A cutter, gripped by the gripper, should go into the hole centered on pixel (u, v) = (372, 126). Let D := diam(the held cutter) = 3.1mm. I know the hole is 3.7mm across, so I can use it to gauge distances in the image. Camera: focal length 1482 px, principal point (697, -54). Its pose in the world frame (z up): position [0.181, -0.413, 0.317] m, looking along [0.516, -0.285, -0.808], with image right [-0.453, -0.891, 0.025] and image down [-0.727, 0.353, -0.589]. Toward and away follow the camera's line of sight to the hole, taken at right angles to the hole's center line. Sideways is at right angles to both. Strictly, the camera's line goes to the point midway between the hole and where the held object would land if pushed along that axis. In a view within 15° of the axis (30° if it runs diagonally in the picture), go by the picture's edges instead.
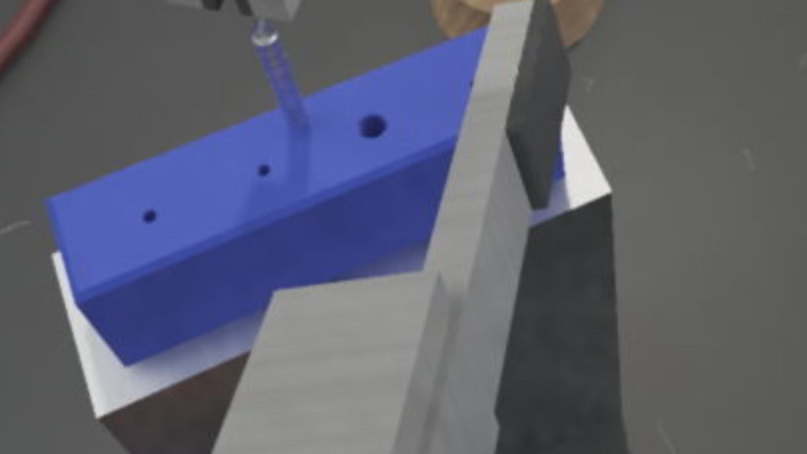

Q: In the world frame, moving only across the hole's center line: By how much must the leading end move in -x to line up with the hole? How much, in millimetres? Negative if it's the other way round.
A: 5
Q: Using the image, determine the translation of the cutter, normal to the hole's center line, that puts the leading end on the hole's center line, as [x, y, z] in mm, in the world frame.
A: [-4.7, -9.2, 0.0]
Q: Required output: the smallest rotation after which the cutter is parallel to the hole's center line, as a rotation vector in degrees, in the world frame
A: [0, 0, 0]
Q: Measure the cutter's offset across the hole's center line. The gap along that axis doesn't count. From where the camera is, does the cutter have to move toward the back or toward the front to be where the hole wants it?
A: front
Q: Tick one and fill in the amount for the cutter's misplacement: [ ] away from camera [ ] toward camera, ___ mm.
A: Away from camera, 4 mm
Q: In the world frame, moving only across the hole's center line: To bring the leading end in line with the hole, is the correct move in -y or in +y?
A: -y
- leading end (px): (297, 120)
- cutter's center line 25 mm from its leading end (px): (260, 24)
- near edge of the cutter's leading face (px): (300, 129)
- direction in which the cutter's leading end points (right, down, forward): [-0.03, 0.59, 0.81]
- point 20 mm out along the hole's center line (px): (349, 52)
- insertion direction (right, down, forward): [-0.03, 0.59, 0.81]
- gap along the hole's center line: 1 mm
